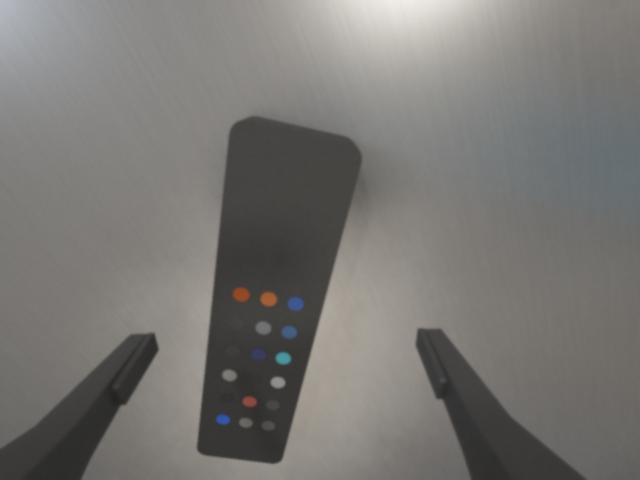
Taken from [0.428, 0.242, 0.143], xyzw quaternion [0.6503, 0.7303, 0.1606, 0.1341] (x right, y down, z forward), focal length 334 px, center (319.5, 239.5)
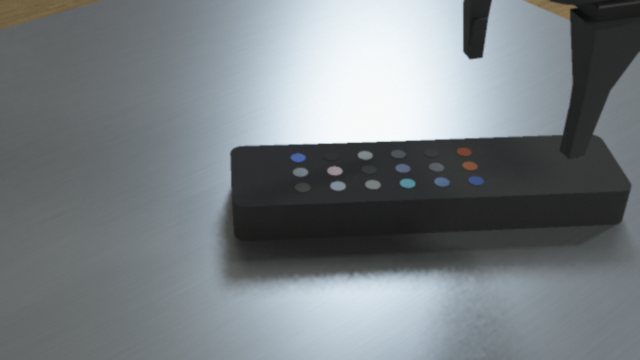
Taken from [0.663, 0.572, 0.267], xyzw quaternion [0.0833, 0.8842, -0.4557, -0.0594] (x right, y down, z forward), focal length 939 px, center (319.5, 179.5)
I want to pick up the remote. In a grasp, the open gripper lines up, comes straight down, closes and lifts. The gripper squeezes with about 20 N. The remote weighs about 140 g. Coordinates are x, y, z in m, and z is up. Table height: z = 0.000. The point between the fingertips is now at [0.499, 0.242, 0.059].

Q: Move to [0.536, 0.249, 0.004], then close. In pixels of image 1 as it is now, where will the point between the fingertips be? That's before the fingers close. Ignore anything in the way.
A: [305, 322]

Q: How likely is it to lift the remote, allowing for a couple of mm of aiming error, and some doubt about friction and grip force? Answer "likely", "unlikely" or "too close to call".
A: unlikely

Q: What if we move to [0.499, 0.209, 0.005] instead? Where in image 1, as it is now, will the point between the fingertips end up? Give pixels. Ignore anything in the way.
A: [225, 251]

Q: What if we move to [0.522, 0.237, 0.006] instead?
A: [283, 300]
